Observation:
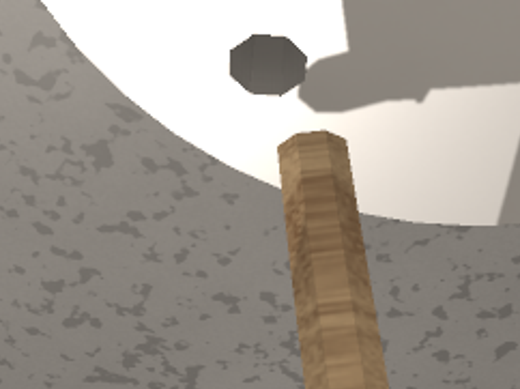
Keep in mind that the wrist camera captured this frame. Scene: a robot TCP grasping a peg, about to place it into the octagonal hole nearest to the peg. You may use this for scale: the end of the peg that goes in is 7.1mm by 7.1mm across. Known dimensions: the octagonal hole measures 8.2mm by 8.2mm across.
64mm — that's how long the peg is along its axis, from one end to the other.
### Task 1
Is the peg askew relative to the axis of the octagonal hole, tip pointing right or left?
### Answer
Left

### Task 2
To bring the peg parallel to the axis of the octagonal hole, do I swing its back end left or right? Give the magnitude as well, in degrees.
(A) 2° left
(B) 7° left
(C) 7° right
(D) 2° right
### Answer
B

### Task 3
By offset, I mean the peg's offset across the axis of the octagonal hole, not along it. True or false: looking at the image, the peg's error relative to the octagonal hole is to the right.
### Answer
True

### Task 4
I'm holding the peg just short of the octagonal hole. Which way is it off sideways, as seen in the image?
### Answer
Right.

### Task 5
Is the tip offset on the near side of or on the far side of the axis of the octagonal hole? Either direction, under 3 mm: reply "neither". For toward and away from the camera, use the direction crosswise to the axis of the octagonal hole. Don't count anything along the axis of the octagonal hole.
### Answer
Far side

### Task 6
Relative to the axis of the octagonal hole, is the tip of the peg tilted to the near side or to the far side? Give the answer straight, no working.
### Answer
Near side

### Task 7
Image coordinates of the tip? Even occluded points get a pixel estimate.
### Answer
x=312, y=150

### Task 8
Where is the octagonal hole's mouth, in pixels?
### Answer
x=267, y=65

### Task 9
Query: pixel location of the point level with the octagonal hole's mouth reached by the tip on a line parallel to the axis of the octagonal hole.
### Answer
x=312, y=106

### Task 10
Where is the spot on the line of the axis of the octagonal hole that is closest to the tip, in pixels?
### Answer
x=264, y=109
